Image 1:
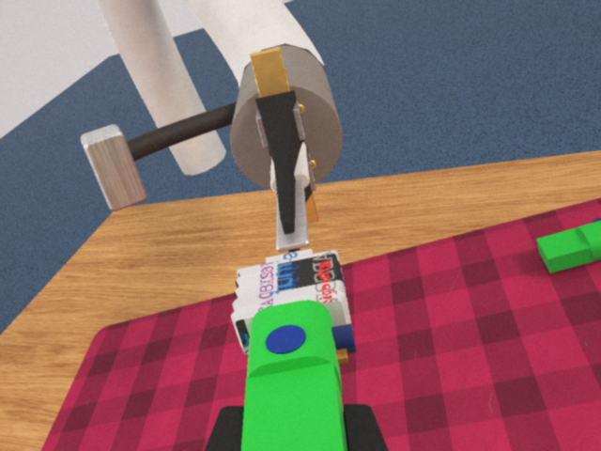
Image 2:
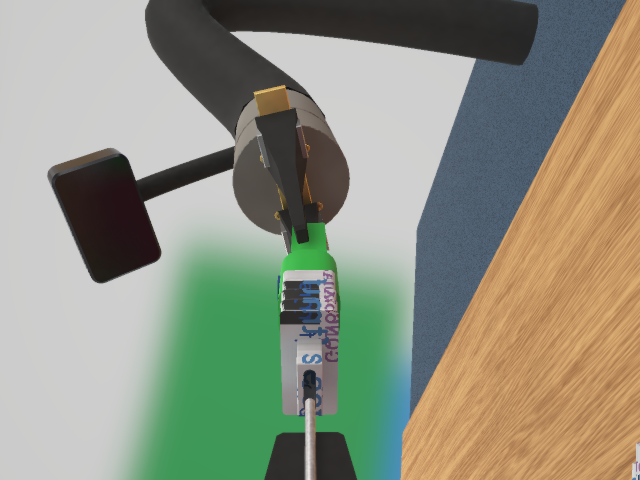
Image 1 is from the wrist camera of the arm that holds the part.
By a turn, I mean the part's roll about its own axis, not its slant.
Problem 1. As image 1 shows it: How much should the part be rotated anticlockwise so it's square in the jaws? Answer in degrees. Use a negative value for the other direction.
-12
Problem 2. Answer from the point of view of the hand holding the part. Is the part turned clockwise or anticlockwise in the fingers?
anticlockwise
